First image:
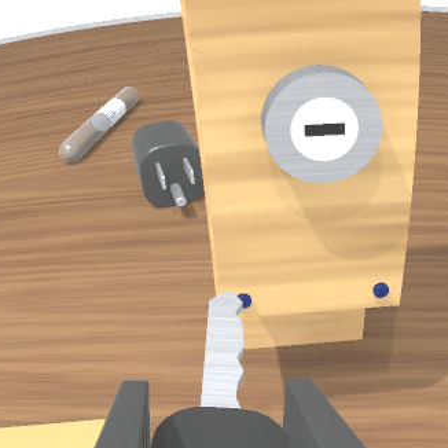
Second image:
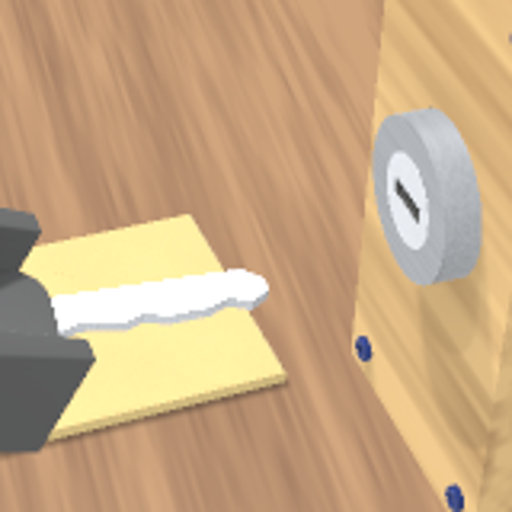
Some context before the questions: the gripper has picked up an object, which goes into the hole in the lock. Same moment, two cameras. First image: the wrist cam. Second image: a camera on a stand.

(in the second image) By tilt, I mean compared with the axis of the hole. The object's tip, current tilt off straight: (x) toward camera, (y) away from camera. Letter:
x
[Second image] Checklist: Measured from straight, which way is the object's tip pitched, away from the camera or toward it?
The tip is pitched 4° toward the camera.
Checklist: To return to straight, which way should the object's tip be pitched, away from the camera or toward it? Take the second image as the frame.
The tip should be pitched 4° away from the camera.
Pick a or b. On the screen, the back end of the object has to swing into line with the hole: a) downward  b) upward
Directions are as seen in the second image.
a
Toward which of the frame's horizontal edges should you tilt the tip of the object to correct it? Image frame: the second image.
Toward the top edge
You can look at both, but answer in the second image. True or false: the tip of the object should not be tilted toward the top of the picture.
False
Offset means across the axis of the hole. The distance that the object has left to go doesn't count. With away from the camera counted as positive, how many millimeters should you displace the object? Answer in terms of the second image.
-36.6 mm
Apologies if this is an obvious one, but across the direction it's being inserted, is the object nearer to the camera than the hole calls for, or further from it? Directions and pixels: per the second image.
further
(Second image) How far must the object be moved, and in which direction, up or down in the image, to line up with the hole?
8.3 mm up
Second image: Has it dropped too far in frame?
Yes
